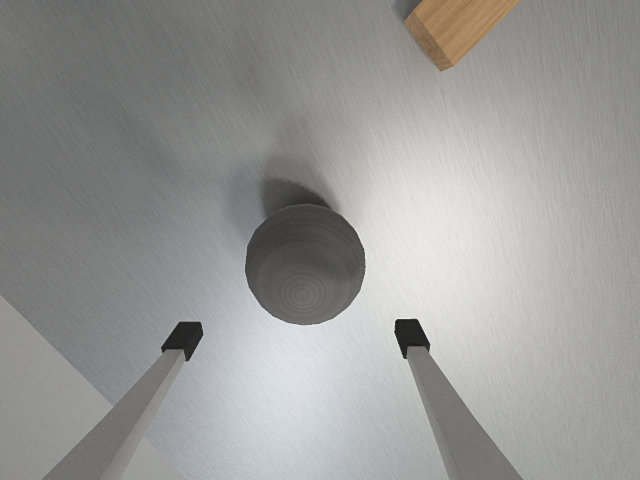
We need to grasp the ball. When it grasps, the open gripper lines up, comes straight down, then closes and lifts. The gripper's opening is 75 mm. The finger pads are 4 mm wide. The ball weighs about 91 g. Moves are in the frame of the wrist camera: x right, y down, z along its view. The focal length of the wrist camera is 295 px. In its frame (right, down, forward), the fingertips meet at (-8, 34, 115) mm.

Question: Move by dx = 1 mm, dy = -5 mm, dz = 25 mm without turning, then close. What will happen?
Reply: It slips out of the fingers as they lift.
